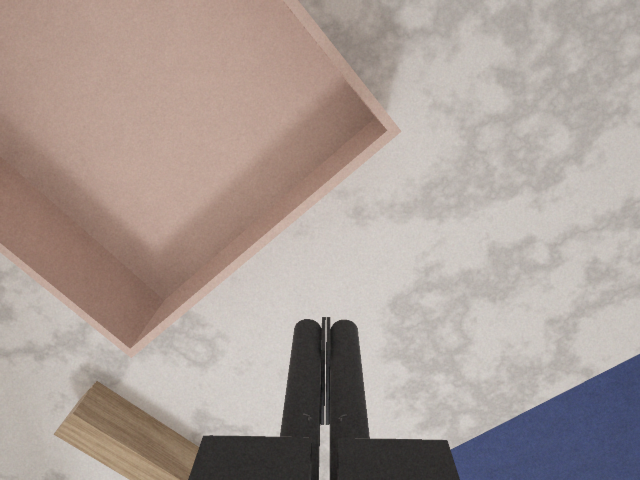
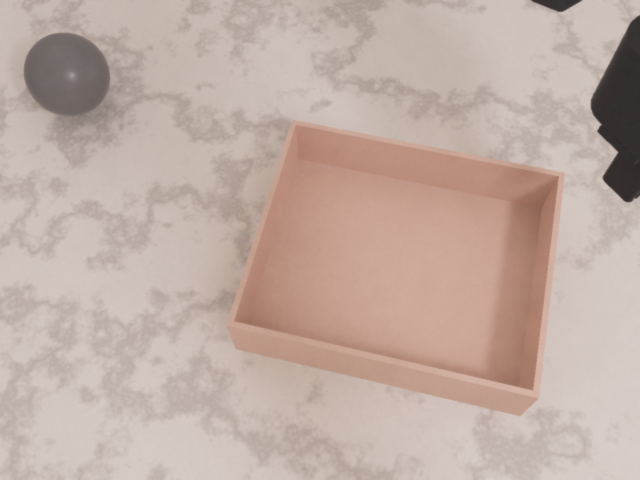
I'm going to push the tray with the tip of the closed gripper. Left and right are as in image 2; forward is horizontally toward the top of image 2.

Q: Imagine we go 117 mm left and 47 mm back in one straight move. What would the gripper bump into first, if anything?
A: Nothing
